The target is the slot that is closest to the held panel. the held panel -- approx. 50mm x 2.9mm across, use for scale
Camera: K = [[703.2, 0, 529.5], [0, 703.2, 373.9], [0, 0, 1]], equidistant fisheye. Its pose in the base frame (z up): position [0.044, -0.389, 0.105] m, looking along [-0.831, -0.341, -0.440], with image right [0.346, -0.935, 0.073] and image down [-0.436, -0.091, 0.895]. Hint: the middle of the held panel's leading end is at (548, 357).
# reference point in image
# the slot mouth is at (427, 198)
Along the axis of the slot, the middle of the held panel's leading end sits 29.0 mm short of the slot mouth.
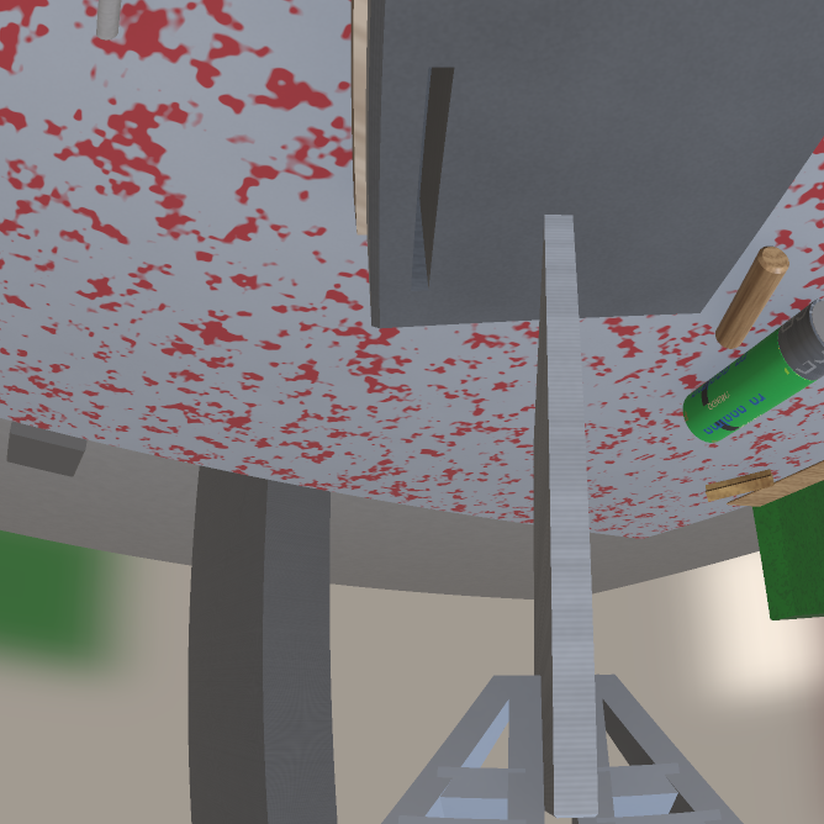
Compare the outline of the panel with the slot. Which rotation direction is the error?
Counterclockwise

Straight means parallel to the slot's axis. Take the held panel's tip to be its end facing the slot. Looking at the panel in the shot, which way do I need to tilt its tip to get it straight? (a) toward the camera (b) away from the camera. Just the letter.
a

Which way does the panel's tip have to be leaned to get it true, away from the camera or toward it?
Toward

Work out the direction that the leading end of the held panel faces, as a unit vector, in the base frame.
[-0.11, -0.11, -0.99]

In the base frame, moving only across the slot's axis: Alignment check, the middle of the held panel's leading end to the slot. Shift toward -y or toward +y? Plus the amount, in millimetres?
12 mm +y

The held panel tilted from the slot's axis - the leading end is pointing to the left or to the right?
right

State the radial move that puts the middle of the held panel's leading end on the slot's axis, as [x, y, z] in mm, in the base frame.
[-4.7, 12.3, 1.1]
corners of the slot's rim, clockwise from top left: (428, 67), (454, 67), (428, 290), (410, 291)
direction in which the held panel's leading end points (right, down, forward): [0.00, -0.83, 0.56]
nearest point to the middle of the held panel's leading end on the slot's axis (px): (446, 372)
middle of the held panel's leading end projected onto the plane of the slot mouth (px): (515, 186)
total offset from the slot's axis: 13 mm
